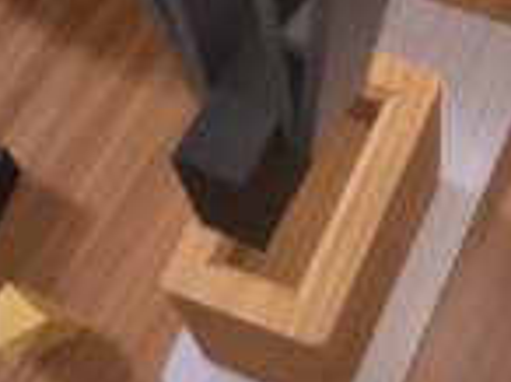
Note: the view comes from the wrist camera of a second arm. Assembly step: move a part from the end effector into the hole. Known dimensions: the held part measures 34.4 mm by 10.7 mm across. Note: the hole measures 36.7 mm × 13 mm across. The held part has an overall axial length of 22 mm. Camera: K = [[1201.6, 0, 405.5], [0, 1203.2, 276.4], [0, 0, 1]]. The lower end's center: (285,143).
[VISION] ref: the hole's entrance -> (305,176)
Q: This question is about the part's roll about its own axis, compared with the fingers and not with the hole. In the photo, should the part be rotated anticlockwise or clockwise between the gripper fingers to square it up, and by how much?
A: It should be rotated 6.2° clockwise between the fingers.

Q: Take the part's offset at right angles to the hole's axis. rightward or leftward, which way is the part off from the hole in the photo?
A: leftward

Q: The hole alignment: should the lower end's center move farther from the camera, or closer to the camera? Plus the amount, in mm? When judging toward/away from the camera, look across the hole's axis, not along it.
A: Farther, 2.5 mm

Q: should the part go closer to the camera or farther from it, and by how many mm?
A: farther from the camera, 2.5 mm

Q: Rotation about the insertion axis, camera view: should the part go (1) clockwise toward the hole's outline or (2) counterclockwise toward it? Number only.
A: 2

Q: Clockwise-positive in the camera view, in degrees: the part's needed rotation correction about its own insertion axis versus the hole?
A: -2.9°

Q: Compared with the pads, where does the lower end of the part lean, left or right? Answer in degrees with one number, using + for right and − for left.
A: 0.0
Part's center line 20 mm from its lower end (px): (269,74)
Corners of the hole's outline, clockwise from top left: (313,73), (384,97), (295,287), (221,259)
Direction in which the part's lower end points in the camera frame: [0.02, 0.37, 0.93]
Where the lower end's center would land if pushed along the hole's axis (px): (297,192)
